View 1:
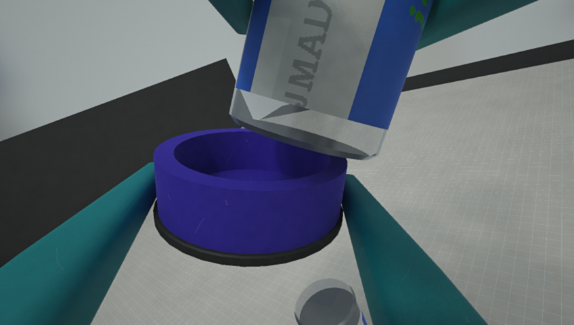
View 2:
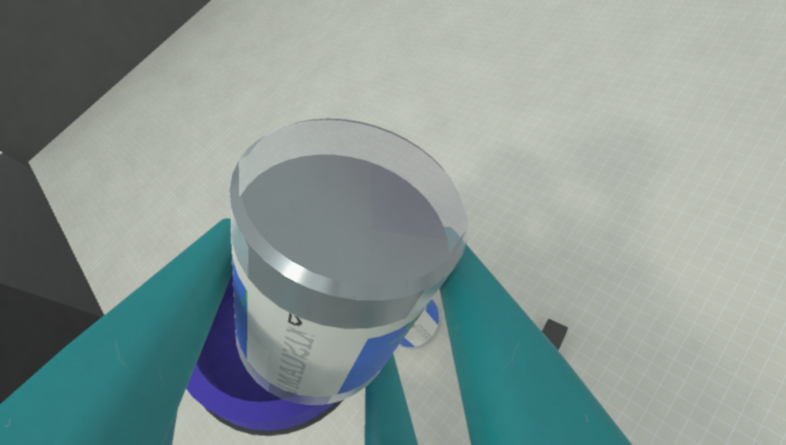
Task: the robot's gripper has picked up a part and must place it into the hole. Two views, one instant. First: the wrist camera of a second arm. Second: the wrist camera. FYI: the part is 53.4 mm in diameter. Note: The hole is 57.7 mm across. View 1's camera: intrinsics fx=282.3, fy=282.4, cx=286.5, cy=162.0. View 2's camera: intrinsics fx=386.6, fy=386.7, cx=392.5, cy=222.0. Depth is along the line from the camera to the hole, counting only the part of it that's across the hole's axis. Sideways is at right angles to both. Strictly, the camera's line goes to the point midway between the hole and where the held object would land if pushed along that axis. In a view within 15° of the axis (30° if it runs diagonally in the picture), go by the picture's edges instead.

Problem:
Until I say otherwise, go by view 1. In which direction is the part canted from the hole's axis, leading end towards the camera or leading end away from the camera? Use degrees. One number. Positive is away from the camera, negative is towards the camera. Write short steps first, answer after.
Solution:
If it were straight, the part would be seen about 76° from end-on
It's seen about 83° from end-on
Its rear end leans 83 - 76 = 7° away from the camera, so its leading end points towards the camera
=> -7

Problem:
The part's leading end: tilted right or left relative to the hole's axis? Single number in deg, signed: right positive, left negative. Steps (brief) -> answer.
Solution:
Leading end at (302, 136)
30 mm back along its center line: (327, 50)
If it were straight, that would be at (312, 46)
The difference has a component of 16.5 px right
At about 3.05 px/mm, that's 16.5 / 3.05 = 5.4 mm
Its rear end leans asin(5.4 / 30) = 10° that way, so its leading end points left
=> -10

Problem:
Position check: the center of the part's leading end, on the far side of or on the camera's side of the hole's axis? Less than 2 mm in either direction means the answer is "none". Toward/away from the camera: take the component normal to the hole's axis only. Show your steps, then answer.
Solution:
View 1: leading end at (302, 136), hole at (254, 150)
View 2: leading end at (317, 325), hole at (273, 318)
Let g be the gap along the axis, d the offset away from view 1's camera, and s the offset to the right in view 1
s ≈ 17.2 mm
In view 1 it looks 5.6 mm out along the axis: 0.95 g + 0.3 d - 0.03 s = 5.6
In view 2 it looks -9.0 mm out along the axis: 0.39 g + 0.79 d - 0.47 s = -9.0
Solving: g = 8.1 mm, d = -5.1 mm
=> Camera's side
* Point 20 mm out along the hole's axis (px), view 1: (257, 96)
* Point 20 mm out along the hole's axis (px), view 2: (264, 296)
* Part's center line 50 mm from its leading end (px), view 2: (343, 241)
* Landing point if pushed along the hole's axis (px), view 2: (318, 333)
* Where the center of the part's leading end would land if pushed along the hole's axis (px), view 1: (300, 158)

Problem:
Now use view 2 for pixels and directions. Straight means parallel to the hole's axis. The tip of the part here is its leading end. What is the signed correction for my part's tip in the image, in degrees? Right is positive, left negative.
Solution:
12°

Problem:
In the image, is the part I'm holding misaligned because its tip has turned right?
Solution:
No
